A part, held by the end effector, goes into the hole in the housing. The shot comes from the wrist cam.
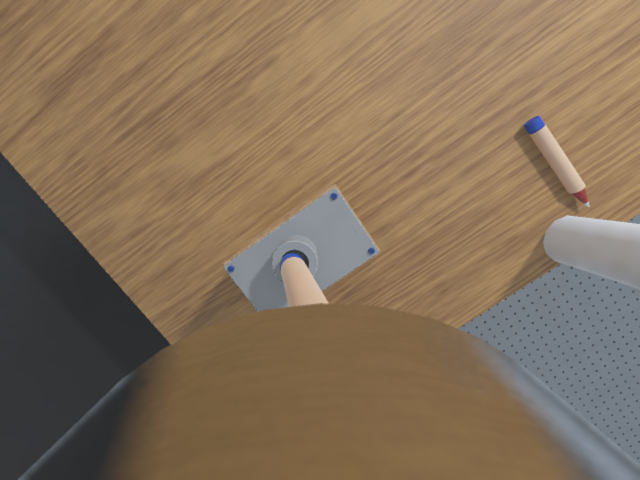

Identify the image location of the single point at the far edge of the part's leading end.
[288, 274]
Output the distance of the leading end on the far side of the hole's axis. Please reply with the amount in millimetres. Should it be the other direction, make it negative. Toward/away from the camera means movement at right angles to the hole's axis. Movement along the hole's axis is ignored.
0.6
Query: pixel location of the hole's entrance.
[294, 263]
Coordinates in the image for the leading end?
[291, 264]
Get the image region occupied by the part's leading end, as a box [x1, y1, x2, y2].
[281, 254, 302, 275]
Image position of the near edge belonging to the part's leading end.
[294, 254]
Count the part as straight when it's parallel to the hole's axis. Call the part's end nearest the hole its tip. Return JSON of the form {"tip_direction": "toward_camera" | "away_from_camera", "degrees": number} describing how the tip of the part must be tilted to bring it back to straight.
{"tip_direction": "toward_camera", "degrees": 4}
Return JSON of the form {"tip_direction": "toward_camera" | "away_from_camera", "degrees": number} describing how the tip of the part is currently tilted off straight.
{"tip_direction": "away_from_camera", "degrees": 4}
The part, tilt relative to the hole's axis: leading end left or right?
Left
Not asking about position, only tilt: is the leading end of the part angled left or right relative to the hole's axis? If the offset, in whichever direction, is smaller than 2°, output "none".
Left
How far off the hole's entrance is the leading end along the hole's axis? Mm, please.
Hard to tell from this far: about 0 to 12 mm. A closer look would help.
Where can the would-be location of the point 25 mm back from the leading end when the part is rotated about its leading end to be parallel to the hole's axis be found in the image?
[288, 274]
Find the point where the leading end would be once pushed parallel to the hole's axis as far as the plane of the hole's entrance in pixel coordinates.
[292, 263]
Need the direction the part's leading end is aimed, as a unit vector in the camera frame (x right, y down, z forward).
[-0.19, -0.16, 0.97]
